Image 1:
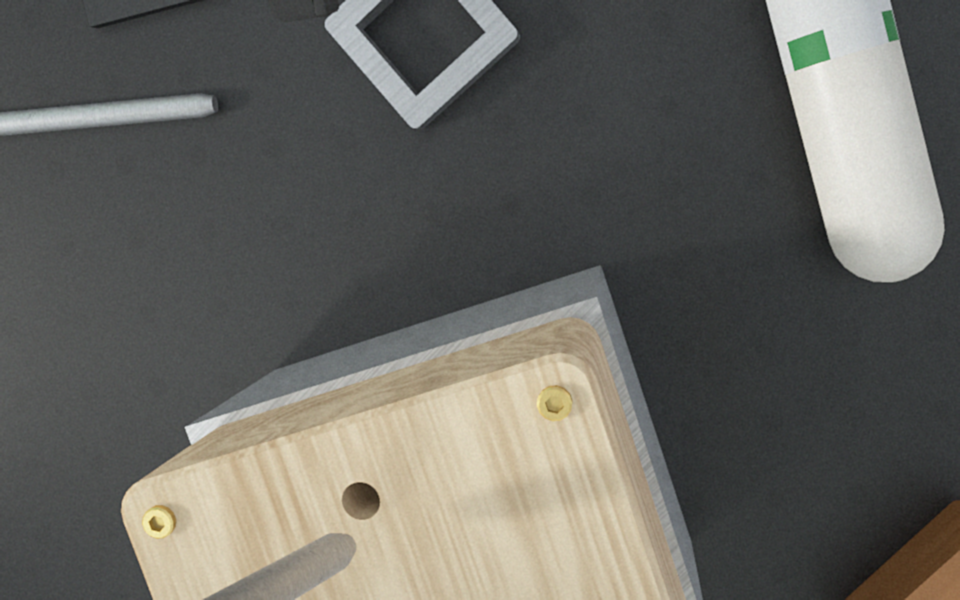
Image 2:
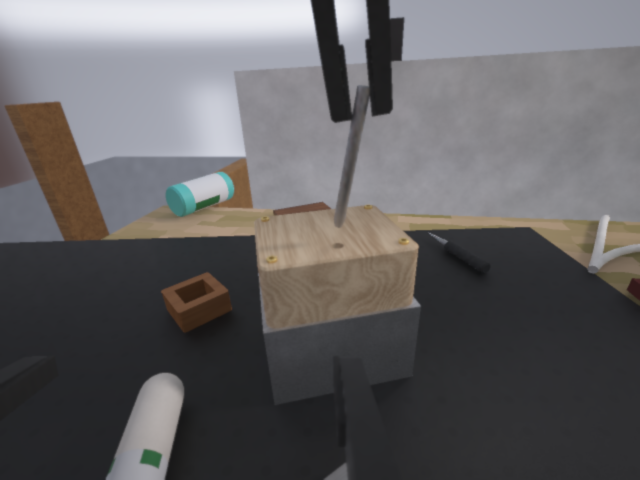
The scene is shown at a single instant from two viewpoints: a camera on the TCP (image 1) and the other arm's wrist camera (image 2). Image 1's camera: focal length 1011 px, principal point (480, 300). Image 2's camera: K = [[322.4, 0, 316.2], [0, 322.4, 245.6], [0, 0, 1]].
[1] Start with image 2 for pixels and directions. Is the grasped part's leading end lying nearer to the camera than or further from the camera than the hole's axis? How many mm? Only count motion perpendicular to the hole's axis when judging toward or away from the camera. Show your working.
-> Image 2: tip at (338, 225), hole at (337, 245)
Image 1: tip at (344, 546), hole at (360, 501)
Let g be the gap along the axis, d the offset away from image 2's camera, and s the offset to the right in image 2
s ≈ 0.3 mm
In image 2 it looks 8.0 mm out along the axis: 0.89 g + 0.45 d = 8.0
In image 1 it looks 1.6 mm across the axis (right is positive): 0.64 d - 0.77 s = 1.6
Solving: g = 7.5 mm, d = 2.9 mm
Final answer: further, 2.9 mm
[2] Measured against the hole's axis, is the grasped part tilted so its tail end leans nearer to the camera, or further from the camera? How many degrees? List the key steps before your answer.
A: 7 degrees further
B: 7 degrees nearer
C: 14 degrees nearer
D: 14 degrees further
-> If it were straight, the grasped part would be seen about 66° from end-on
It's seen about 59° from end-on
Its tail end leans 66 - 59 = 7° nearer to the camera, so its tip points further from the camera
Final answer: B
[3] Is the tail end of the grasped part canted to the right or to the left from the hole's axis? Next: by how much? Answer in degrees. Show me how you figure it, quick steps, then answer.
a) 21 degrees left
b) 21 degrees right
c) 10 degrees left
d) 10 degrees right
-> Tip at (338, 225)
50 mm back along its center line: (363, 89)
If it were straight, that would be at (335, 86)
The difference has a component of 27.2 px to the right
At about 3.14 px/mm, that's 27.2 / 3.14 = 8.7 mm
Its tail end leans asin(8.7 / 50) = 10° that way, so its tip points to the left
Final answer: d
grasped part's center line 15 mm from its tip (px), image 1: (280, 582)
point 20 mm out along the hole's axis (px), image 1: (313, 565)
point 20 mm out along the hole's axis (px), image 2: (336, 198)
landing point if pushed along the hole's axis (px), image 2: (338, 242)
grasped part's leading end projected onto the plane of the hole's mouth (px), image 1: (360, 523)
